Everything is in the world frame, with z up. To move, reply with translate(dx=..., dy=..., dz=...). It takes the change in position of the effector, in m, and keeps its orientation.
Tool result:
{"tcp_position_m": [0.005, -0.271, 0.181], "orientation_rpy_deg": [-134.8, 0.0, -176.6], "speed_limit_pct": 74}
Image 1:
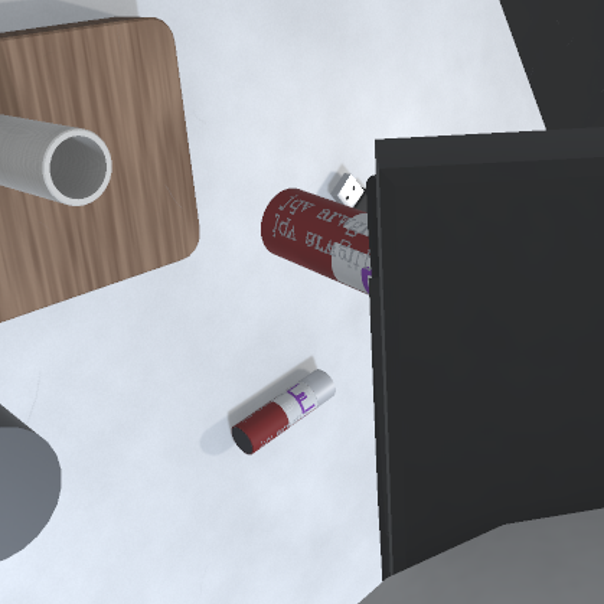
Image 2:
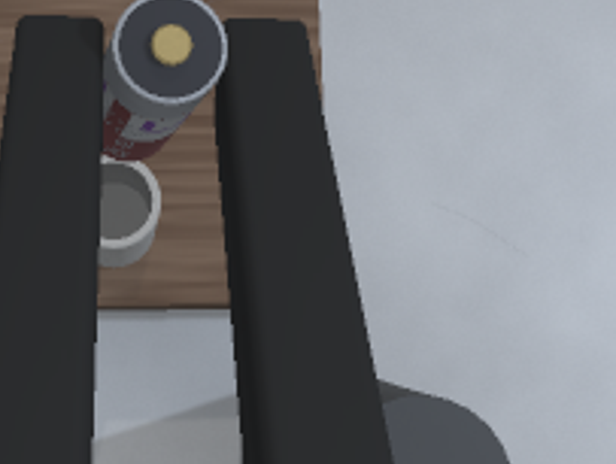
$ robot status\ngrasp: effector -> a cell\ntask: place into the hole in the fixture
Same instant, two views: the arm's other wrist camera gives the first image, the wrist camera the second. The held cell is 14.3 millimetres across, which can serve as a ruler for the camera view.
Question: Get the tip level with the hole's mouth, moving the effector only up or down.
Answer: translate(dx=0.000, dy=0.000, dz=-0.078)
